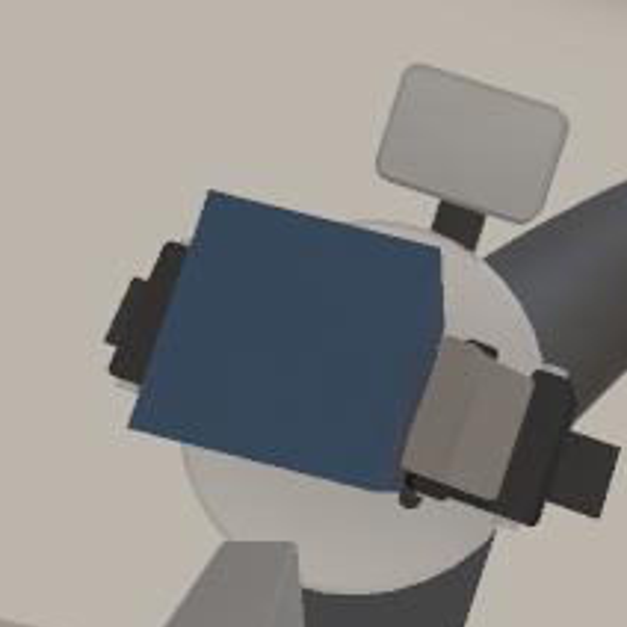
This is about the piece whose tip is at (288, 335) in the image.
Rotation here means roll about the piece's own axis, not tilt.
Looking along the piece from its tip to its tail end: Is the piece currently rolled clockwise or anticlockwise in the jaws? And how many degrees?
5° anticlockwise

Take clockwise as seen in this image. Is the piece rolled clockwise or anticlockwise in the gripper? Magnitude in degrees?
5° anticlockwise

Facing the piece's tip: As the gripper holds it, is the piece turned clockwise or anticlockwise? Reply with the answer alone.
anticlockwise
